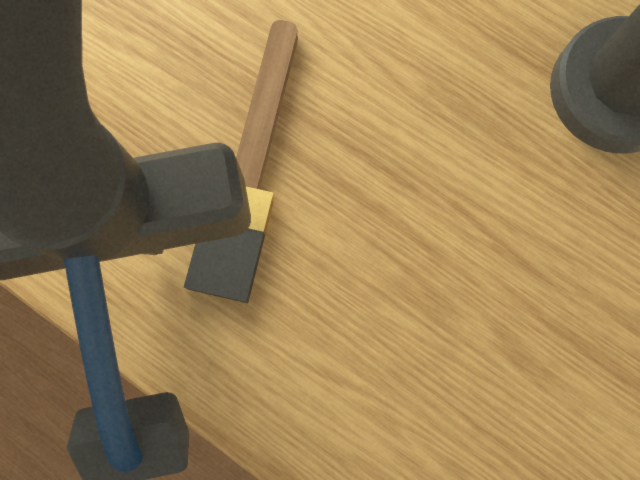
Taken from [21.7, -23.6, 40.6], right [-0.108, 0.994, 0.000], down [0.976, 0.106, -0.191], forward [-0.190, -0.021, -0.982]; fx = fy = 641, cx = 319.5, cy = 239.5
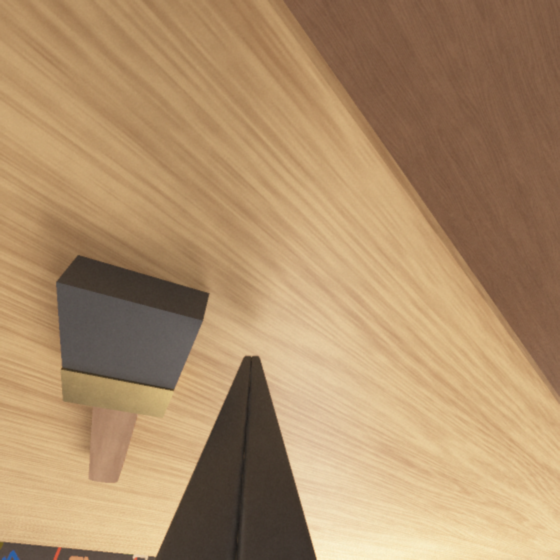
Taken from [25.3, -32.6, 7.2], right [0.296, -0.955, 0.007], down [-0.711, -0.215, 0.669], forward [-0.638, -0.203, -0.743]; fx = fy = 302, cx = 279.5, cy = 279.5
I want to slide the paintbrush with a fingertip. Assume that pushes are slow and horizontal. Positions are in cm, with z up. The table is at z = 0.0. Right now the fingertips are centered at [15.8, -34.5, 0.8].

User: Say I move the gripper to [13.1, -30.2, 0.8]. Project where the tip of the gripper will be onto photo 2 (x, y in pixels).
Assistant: [129, 377]

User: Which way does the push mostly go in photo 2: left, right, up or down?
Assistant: left

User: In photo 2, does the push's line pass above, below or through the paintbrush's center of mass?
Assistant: Above it

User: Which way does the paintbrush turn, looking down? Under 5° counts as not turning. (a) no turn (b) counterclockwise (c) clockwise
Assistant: b

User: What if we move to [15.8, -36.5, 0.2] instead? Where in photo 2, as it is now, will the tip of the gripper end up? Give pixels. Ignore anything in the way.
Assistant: [300, 352]

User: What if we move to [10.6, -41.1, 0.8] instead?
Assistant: [349, 432]
